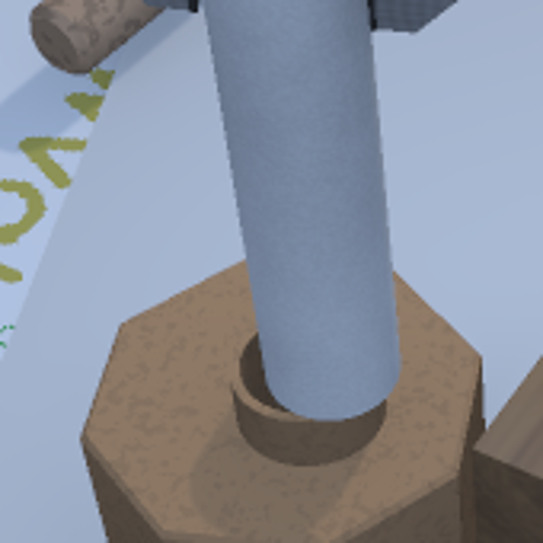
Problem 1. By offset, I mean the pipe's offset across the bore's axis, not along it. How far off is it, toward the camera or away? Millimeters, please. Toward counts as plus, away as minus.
+8.6 mm
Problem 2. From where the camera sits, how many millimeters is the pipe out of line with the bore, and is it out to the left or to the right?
4.1 mm, to the right
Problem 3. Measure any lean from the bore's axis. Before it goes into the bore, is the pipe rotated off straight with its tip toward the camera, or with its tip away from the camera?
It's rotated with its tip away from the camera.
